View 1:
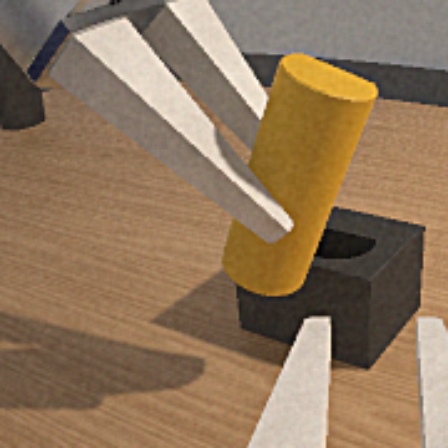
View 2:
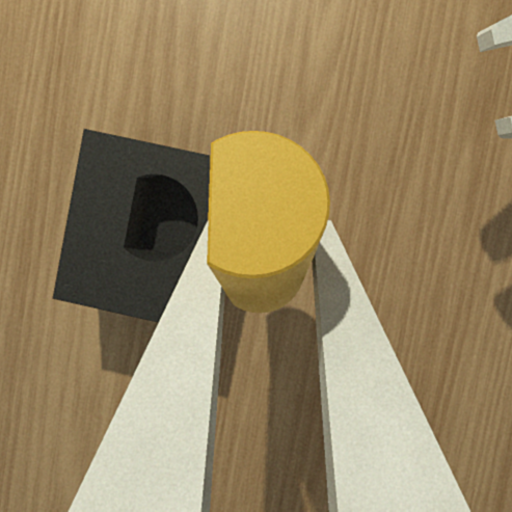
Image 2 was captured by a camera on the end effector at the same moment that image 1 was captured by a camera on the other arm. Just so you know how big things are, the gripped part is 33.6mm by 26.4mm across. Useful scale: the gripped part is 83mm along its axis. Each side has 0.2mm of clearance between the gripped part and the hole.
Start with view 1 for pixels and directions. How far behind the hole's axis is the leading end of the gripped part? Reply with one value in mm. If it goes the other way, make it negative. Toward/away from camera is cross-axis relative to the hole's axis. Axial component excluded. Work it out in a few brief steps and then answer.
View 1: tip at (263, 267), hole at (337, 241)
View 2: tip at (259, 267), hole at (154, 217)
Let g be the gap along the axis, d the offset away from view 1's camera, and s the offset to the right in view 1
s ≈ -31.1 mm
In view 1 it looks -9.9 mm out along the axis: 0.9 g + 0.44 d + 0.03 s = -9.9
In view 2 it looks -30.7 mm out along the axis: 0.28 g + 0.96 d + 0.05 s = -30.7
Solving: g = 5.7 mm, d = -32.0 mm
=> -32.0
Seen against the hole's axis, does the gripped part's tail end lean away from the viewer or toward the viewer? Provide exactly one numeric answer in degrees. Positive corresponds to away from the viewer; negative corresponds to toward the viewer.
-10
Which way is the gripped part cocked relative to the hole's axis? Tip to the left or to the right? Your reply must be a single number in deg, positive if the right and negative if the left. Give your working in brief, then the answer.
Tip at (263, 267)
50 mm back along its center line: (299, 159)
If it were straight, that would be at (255, 145)
The difference has a component of 44.3 px to the right
At about 2.83 px/mm, that's 44.3 / 2.83 = 15.7 mm
Its tail end leans asin(15.7 / 50) = 18° that way, so its tip points to the left
=> -18
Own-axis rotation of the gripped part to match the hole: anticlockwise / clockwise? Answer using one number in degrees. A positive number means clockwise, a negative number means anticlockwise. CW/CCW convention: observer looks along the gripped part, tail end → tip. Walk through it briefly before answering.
Across its tip, its midline runs from (227, 250) to (300, 285)
Matched to the hole, that would run from (231, 246) to (296, 289)
So it's rolled about 12° anticlockwise
=> +12
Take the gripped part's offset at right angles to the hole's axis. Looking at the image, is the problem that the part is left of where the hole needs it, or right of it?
It's left of it.
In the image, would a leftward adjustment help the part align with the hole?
No
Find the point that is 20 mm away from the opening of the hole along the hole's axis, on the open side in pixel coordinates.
(337, 199)
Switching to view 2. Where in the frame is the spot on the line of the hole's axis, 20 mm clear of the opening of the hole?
(138, 222)
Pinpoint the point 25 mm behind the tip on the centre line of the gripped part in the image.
(258, 254)
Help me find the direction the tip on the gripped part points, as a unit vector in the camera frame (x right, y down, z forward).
[0.00, 0.29, 0.96]
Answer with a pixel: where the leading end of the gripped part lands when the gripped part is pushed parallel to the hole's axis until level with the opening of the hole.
(260, 264)
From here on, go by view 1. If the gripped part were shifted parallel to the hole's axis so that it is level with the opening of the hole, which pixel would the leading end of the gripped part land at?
(264, 280)
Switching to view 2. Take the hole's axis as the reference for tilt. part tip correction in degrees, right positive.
2
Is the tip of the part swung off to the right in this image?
No.
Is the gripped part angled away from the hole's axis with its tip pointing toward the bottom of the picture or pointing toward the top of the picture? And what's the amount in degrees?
20° down
